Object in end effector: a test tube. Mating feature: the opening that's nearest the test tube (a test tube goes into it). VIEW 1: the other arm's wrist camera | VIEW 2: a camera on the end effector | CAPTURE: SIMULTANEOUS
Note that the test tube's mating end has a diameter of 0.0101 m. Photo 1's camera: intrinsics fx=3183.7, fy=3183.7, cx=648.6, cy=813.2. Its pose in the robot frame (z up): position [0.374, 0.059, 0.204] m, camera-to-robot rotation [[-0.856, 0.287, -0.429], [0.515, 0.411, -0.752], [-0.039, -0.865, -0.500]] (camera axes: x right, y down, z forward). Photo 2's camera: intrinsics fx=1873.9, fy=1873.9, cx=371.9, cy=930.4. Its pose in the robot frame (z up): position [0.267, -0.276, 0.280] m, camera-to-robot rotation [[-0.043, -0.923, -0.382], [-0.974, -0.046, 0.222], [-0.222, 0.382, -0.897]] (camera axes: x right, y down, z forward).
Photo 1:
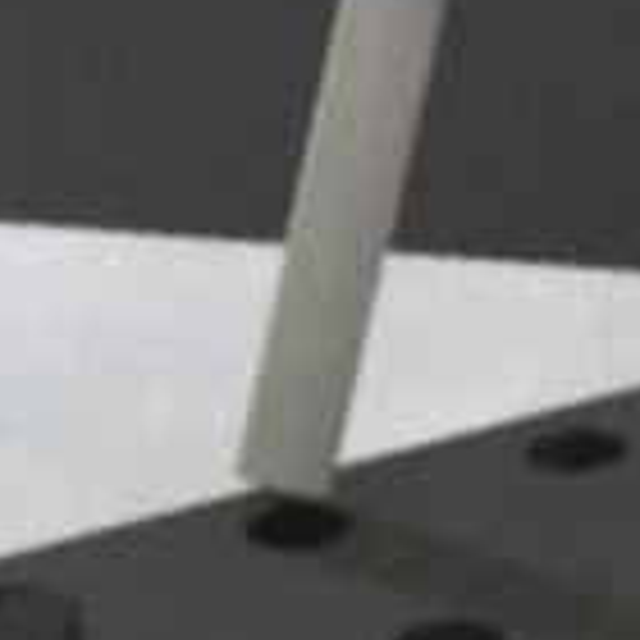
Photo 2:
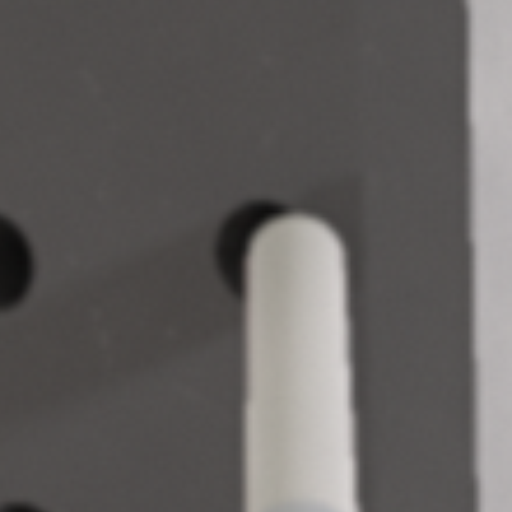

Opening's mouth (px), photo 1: [299, 526]
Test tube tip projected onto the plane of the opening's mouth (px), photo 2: [301, 254]
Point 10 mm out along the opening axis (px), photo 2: [237, 259]
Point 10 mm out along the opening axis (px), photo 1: [289, 436]
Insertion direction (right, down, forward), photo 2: [0.22, -0.38, 0.90]
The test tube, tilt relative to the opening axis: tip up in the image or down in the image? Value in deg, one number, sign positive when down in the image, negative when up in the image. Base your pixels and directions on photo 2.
-28
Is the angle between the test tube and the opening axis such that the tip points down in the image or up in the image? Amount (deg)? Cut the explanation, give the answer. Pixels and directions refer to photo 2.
Up, 28°
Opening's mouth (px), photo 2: [263, 253]
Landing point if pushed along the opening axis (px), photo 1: [282, 511]
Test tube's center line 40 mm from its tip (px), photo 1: [369, 105]
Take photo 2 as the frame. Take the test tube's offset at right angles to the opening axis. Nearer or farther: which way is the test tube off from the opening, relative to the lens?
Nearer
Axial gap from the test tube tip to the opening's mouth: 2 mm
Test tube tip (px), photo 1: [280, 490]
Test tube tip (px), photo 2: [296, 255]
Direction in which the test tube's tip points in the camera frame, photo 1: [-0.23, 0.97, 0.08]
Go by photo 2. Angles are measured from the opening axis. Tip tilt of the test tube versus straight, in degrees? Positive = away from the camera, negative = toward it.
+9°
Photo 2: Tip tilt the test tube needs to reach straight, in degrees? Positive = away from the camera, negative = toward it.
-9°
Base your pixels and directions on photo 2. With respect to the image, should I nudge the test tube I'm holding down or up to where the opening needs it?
up
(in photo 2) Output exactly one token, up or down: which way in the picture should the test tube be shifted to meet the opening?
up
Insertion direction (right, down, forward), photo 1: [0.04, 0.86, 0.50]
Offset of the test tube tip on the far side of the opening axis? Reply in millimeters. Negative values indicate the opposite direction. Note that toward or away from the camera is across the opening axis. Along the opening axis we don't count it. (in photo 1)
+4
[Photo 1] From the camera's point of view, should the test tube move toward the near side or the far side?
Toward the near side.
